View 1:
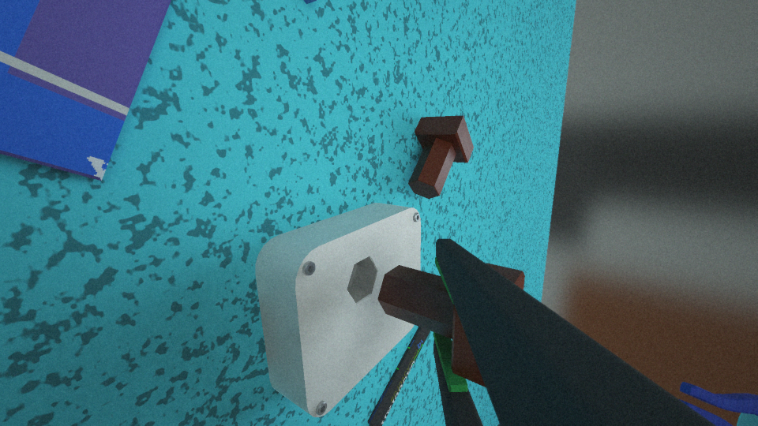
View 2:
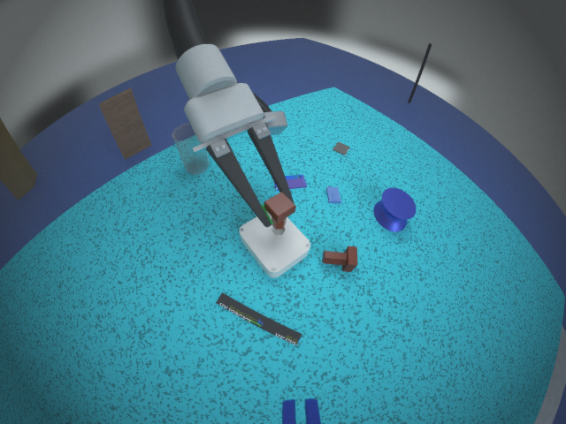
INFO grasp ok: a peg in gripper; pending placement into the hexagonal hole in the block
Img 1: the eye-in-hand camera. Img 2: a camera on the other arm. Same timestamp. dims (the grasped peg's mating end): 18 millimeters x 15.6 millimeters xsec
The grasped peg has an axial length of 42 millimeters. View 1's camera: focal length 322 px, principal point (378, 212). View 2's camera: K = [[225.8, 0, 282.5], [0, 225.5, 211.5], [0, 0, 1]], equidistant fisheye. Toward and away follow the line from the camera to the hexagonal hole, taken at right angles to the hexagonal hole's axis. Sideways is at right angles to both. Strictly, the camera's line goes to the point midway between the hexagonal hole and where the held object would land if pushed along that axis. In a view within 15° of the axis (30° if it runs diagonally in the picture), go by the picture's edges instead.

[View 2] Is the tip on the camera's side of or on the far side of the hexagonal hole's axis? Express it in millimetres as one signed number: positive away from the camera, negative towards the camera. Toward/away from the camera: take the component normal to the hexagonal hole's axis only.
0
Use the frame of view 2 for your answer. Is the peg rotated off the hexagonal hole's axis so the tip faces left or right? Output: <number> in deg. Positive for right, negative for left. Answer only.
0.0
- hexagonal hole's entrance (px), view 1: (363, 279)
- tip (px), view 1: (391, 288)
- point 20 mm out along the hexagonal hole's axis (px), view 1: (407, 294)
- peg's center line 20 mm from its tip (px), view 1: (442, 305)
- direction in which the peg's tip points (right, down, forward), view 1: [-0.81, -0.13, 0.57]
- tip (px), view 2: (278, 223)
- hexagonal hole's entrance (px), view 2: (278, 229)
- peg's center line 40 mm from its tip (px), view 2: (279, 204)
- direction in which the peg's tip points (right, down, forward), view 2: [-0.05, 0.57, 0.82]
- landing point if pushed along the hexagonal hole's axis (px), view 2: (278, 229)
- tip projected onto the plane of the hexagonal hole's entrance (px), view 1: (363, 279)
